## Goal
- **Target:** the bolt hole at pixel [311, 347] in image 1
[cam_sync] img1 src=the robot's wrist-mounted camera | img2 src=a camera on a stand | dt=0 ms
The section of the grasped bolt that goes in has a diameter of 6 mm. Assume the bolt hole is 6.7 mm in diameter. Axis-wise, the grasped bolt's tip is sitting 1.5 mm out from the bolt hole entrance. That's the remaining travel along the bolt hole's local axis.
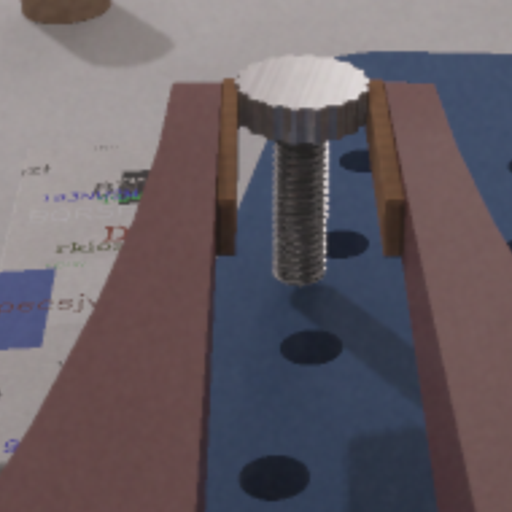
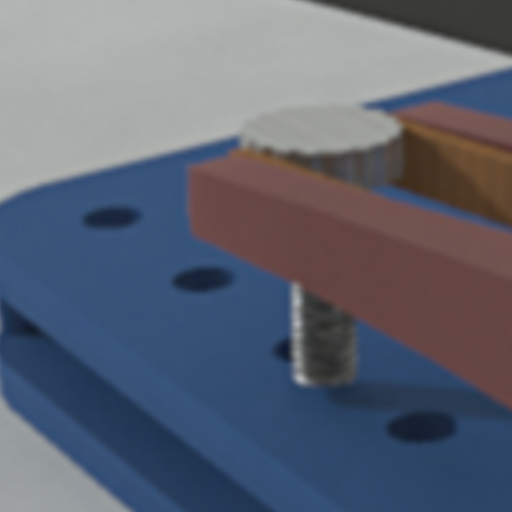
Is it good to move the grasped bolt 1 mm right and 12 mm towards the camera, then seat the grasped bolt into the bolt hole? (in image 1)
No. Swing the grasped bolt's tail end 4 deg left, pivoting on its lower end. Then make that move, and guide it straight in.
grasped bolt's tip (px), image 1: x=299, y=274
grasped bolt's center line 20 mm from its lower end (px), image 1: x=301, y=111
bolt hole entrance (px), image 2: x=423, y=427
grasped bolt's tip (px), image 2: x=325, y=376
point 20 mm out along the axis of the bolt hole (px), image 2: x=412, y=216
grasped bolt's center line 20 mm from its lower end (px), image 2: x=322, y=166
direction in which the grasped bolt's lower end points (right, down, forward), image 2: [0.03, 0.90, 0.44]
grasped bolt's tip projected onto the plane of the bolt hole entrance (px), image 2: x=326, y=391
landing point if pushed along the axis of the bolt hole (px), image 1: x=299, y=286
